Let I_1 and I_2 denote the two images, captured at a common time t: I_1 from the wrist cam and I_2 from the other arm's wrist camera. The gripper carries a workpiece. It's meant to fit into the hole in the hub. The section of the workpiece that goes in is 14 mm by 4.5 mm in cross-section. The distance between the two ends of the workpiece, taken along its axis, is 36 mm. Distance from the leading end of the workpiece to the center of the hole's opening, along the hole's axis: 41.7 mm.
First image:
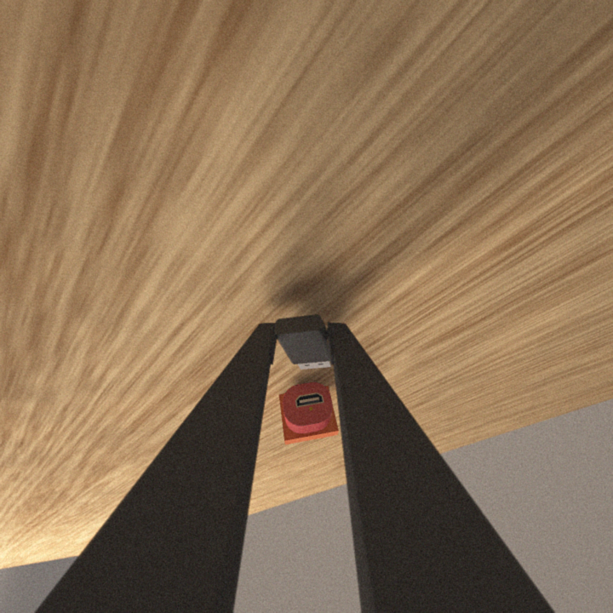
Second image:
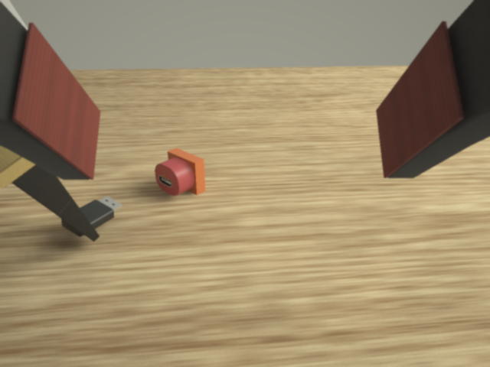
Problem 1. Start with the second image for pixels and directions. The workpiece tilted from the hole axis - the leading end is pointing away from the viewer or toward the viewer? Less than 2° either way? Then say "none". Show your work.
Leading end at (114, 202)
30 mm back along its center line: (79, 223)
If it were straight, that would be at (73, 220)
The difference has a component of 2.7 px toward the viewer
At about 0.51 px/mm, that's 2.7 / 0.51 = 5.3 mm
Its back end leans asin(5.3 / 30) = 10° that way, so its leading end points away from the viewer
So: Away
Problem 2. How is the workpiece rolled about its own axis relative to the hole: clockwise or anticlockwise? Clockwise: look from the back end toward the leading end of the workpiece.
Clockwise
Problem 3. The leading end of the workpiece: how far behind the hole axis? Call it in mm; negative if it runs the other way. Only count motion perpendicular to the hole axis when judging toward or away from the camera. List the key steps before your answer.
The second image: leading end at (114, 202), hole at (165, 181)
The first image: leading end at (315, 363), hole at (309, 399)
Let g be the gap along the axis, d the offset away from the second image's camera, and s the offset downward in the second image
s ≈ -1.1 mm
In the second image it looks 37.3 mm out along the axis: 0.85 g + 0.52 d = 37.3
In the first image it looks 3.2 mm across the axis (right is positive): 0.73 d - 0.68 s = 3.2
Solving: g = 41.8 mm, d = 3.4 mm
So: 3.4
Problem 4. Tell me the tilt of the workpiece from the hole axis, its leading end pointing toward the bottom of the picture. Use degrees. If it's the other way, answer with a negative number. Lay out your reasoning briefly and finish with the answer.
Leading end at (114, 202)
30 mm back along its center line: (79, 223)
If it were straight, that would be at (73, 220)
The difference has a component of 4.2 px toward the bottom of the picture
At about 1.58 px/mm, that's 4.2 / 1.58 = 2.7 mm
Its back end leans asin(2.7 / 30) = 5° that way, so its leading end points toward the top of the picture
So: -5
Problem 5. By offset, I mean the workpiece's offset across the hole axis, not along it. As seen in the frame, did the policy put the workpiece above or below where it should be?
Above
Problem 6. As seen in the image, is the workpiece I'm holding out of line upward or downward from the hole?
upward
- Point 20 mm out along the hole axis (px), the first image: (309, 385)
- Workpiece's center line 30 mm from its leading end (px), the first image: (301, 332)
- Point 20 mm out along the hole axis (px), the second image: (143, 191)
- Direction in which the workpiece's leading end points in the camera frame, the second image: [0.50, -0.42, 0.76]
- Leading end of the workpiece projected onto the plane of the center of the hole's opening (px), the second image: (162, 181)
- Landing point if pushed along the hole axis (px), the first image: (314, 397)
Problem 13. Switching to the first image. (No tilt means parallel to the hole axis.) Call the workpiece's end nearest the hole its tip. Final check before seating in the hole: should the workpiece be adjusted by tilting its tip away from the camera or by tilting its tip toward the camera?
It should be adjusted by tilting its tip 4° toward the camera.
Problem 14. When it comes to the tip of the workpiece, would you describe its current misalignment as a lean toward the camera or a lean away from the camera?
Away
